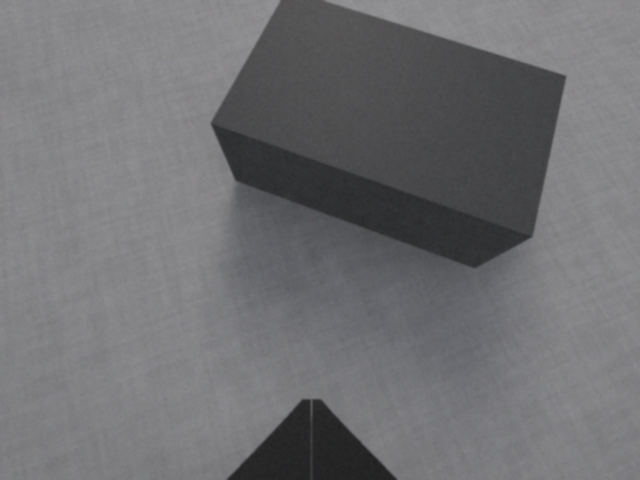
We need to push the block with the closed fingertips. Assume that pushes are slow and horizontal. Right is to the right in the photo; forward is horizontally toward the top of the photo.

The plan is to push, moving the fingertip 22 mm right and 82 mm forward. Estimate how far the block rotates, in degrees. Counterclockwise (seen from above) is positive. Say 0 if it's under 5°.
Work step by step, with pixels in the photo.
The push goes from (311, 406) to (370, 175).
In the photo, it goes mostly up.
The center of mass is at (383, 133). Projected to the push's height, it's at (377, 154).
The push's line passes through the center of mass.
Pushing up, through the center of mass, slides it with almost no turn.
Answer: 0

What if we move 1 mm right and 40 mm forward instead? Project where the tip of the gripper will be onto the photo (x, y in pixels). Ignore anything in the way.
(314, 281)
